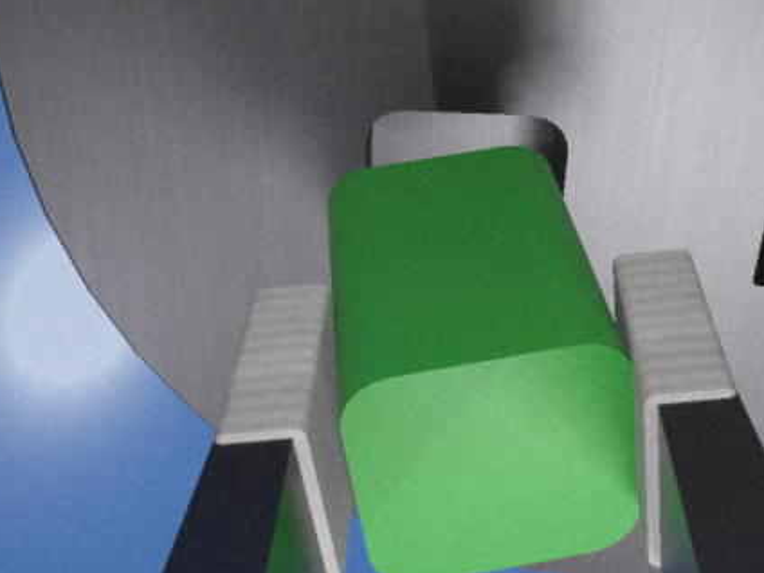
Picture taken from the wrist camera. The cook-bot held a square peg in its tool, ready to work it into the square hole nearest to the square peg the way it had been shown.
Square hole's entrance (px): (464, 203)
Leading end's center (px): (448, 252)
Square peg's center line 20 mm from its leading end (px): (472, 356)
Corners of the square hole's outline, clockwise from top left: (364, 109), (572, 117), (553, 287), (364, 281)
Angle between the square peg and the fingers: 7.3°
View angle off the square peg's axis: 34.2°
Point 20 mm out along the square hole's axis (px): (465, 285)
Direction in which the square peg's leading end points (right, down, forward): [-0.16, -0.53, 0.84]
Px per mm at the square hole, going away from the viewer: 6.3
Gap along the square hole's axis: 19 mm
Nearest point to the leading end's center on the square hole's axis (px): (465, 280)
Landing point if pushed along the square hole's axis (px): (449, 177)
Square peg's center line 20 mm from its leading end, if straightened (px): (448, 355)
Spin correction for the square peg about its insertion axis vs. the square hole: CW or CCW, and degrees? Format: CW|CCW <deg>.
CW 8.7
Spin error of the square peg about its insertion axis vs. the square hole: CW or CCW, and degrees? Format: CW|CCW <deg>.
CCW 8.7
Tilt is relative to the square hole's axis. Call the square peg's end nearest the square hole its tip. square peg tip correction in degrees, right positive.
7.3
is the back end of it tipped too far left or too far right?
right
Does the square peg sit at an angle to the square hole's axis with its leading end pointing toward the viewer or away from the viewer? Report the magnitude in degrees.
0.7° toward
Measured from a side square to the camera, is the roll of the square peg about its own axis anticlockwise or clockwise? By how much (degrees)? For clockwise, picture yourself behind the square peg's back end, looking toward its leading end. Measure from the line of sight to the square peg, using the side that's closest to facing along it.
4.2° clockwise
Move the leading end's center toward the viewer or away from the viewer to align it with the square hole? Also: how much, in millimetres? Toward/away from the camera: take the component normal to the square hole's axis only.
4 mm away
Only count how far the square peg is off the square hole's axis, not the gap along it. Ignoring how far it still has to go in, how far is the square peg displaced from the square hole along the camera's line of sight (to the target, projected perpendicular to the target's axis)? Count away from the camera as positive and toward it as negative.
-4 mm
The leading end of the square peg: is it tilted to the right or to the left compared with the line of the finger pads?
Left
